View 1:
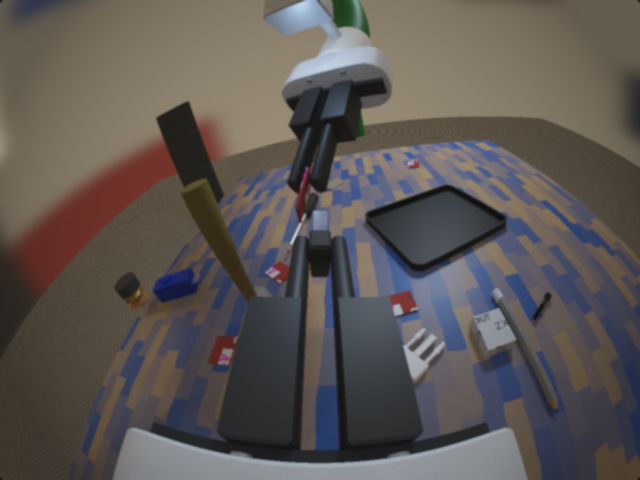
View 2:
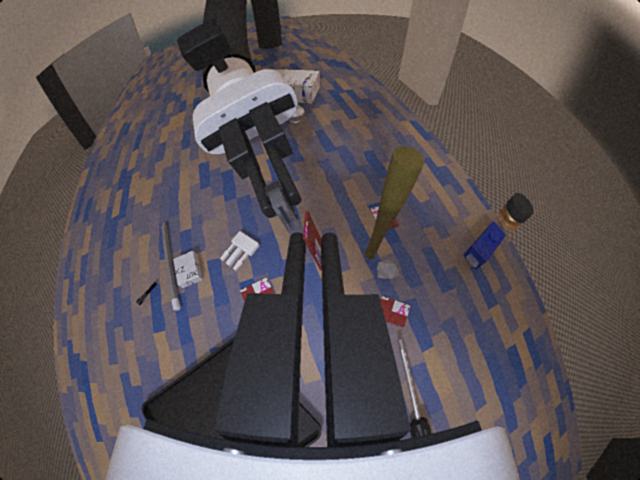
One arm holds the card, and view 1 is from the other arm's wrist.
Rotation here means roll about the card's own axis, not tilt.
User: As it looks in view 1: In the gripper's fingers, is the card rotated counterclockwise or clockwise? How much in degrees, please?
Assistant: 23° clockwise
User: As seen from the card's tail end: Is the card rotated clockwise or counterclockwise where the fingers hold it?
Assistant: counterclockwise
